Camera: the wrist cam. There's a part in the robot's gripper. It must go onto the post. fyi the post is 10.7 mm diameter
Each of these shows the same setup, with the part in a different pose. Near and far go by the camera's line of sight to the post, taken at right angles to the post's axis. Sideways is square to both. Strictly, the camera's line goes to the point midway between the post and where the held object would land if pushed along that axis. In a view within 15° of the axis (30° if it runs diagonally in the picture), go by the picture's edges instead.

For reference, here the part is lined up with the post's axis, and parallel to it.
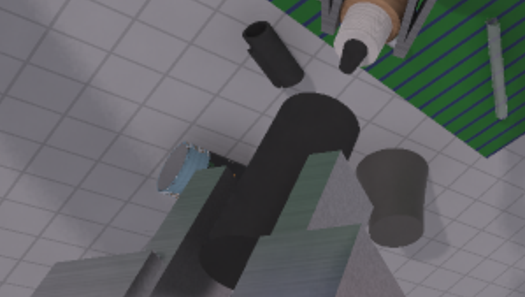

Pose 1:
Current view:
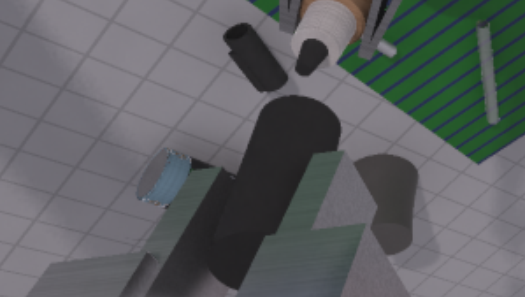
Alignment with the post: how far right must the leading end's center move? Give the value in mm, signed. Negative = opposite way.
-4

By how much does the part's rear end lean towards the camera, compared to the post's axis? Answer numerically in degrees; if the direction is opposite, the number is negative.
6

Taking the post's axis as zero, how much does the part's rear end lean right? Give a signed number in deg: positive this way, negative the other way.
6
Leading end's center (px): [300, 125]
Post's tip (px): [303, 70]

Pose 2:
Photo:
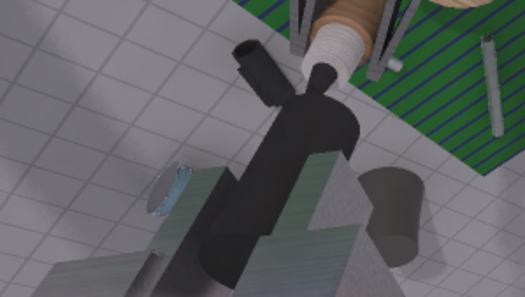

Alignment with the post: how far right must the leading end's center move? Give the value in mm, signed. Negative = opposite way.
-4

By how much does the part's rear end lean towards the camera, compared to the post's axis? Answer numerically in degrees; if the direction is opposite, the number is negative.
0

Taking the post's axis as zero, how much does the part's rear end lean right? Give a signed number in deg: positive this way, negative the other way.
0
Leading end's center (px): [321, 123]
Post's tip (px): [313, 93]

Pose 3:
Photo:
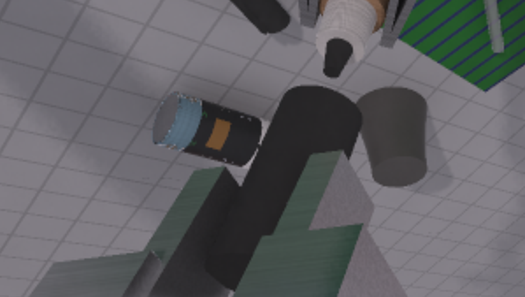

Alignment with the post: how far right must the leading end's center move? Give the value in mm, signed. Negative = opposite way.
-1

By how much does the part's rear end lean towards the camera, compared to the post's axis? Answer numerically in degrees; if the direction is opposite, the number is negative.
-3

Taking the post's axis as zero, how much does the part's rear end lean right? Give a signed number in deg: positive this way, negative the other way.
-3
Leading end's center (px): [323, 111]
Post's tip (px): [331, 72]

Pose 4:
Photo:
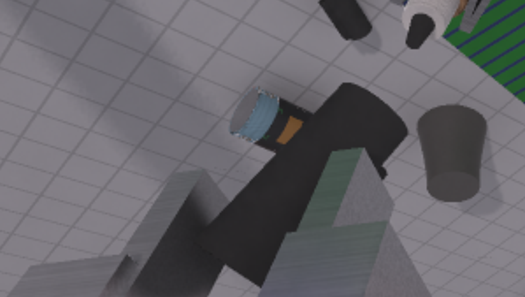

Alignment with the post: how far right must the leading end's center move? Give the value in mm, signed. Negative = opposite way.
1

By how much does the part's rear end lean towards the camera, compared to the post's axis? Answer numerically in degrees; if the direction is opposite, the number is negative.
-27

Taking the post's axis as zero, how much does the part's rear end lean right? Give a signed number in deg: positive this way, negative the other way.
-14
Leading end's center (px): [376, 109]
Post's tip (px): [413, 43]

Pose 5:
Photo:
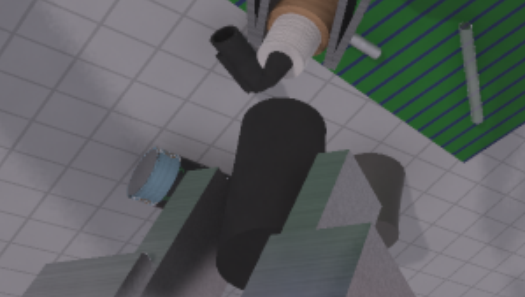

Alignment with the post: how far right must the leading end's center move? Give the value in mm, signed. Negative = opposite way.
-7

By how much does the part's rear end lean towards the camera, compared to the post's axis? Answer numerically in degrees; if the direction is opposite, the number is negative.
11

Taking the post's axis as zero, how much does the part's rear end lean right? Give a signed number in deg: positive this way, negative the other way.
11
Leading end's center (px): [284, 128]
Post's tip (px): [267, 81]

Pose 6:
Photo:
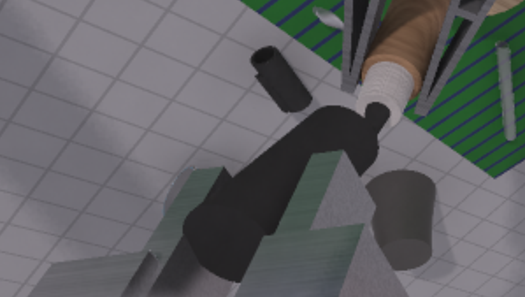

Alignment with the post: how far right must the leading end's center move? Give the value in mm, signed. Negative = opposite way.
4

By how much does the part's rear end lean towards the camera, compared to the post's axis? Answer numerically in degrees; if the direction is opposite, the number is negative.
7

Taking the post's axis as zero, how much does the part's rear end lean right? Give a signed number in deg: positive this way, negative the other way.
-14
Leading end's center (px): [343, 138]
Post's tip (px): [369, 134]
